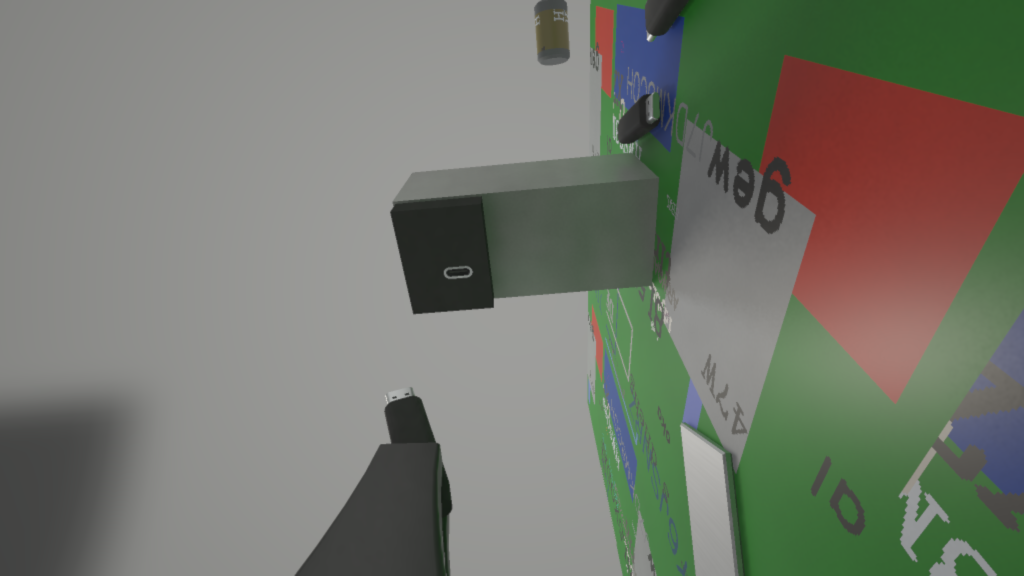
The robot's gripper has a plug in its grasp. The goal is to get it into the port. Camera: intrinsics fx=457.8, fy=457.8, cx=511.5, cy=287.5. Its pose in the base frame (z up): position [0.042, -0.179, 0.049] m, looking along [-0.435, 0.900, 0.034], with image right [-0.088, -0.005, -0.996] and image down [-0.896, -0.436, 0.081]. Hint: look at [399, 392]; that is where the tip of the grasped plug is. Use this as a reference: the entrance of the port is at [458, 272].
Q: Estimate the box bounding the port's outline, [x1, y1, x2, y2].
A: [446, 268, 470, 276]

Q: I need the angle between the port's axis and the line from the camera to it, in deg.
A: 28°

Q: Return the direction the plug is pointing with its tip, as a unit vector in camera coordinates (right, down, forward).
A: [-0.37, -0.43, 0.82]

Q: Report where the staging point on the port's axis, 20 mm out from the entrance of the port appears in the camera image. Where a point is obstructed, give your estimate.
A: [452, 300]

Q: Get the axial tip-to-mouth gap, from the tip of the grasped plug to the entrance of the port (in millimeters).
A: 41.4 mm

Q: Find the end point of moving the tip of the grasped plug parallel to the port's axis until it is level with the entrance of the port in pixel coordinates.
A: [421, 318]

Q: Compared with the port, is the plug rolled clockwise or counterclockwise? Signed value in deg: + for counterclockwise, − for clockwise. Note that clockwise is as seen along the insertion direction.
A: -4

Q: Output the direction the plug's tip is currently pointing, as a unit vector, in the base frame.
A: [0.06, 0.93, 0.36]

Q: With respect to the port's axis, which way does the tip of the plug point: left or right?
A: left

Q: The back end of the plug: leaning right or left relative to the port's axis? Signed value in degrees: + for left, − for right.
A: -20

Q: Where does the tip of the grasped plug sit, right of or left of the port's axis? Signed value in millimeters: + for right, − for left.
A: -8.8

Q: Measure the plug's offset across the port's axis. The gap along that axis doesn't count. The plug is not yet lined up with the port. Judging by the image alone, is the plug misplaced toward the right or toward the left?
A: Toward the left

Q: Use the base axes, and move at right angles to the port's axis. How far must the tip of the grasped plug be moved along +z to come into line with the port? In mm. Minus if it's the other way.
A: -16.8

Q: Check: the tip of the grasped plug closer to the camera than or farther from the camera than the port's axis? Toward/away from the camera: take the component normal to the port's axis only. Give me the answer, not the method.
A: farther

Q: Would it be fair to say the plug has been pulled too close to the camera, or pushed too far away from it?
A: pushed

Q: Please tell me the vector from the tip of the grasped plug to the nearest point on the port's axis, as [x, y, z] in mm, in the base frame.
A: [18.4, -1.0, -16.8]

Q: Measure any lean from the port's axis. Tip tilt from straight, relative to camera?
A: 8° away from the camera.

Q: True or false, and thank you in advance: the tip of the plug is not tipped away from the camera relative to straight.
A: False
